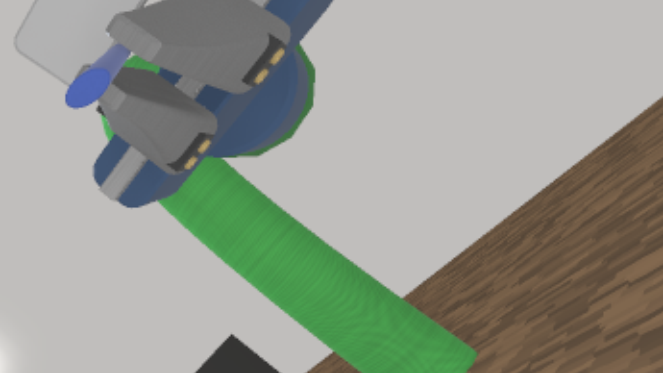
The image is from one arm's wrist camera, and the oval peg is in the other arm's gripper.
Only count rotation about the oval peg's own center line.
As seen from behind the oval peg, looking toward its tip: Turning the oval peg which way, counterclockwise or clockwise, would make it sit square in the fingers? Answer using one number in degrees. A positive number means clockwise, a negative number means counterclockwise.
+20
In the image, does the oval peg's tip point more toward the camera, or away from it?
Toward
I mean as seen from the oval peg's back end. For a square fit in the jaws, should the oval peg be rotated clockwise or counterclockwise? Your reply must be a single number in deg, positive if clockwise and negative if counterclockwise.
+20
